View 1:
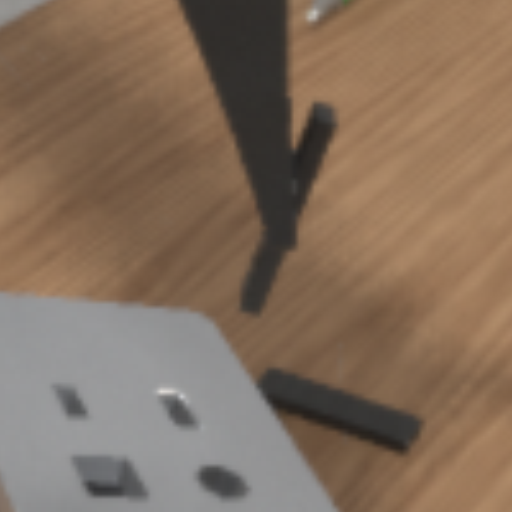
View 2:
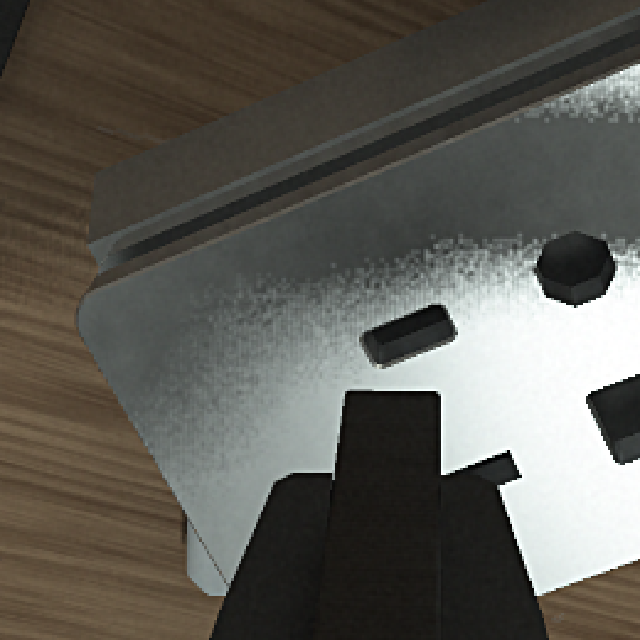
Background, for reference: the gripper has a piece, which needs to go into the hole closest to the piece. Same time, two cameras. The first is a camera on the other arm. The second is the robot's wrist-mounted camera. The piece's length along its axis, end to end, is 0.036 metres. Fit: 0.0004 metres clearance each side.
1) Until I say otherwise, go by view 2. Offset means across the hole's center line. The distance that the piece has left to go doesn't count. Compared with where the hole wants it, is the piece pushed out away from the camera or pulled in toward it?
Pulled in

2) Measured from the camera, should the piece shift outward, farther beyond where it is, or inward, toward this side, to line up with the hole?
Outward

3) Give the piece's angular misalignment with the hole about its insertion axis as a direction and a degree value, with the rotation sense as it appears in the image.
clockwise 25 deg

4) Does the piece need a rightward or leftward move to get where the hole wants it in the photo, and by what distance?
Rightward, 1.3 mm

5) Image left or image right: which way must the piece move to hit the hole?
Image right

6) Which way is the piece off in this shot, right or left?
It's off to the left.
